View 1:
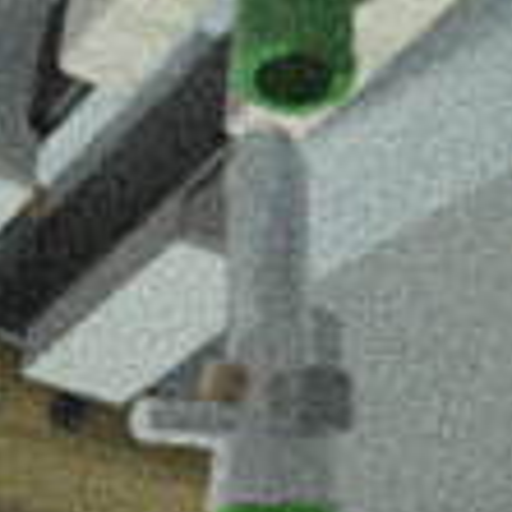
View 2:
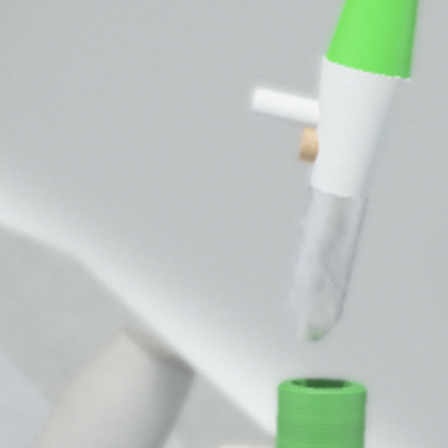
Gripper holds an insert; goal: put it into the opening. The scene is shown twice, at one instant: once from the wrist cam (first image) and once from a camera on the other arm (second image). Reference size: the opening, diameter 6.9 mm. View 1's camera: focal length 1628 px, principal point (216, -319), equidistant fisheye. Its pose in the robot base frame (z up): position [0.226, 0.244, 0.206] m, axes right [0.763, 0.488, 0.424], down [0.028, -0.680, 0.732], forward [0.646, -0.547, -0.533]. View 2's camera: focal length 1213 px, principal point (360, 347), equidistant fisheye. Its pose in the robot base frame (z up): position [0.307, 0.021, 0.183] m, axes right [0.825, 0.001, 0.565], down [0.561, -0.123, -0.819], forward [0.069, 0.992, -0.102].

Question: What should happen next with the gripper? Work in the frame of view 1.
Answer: Tilt the insert's tail end 3° to the left and 16° nearer to the camera, pivoting on its tip. Move the insert 2.2 mm to the right. Then push it straight in.
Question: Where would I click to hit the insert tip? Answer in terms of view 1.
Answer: (265, 134)
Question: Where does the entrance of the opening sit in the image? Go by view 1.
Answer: (294, 80)
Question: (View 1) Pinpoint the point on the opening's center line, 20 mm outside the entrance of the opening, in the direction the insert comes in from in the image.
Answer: (290, 289)
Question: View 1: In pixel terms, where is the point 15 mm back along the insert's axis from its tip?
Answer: (270, 316)
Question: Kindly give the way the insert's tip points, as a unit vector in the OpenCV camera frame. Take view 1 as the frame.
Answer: [-0.01, -0.80, 0.60]
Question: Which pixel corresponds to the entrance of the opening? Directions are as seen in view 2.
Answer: (322, 383)
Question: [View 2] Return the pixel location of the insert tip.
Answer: (307, 335)
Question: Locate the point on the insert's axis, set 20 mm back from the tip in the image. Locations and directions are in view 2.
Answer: (346, 160)
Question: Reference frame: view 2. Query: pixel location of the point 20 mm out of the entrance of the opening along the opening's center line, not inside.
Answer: (329, 203)
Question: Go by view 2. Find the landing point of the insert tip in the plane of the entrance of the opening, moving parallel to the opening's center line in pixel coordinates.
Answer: (305, 384)
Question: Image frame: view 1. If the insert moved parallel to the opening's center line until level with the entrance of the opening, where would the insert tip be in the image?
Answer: (267, 80)
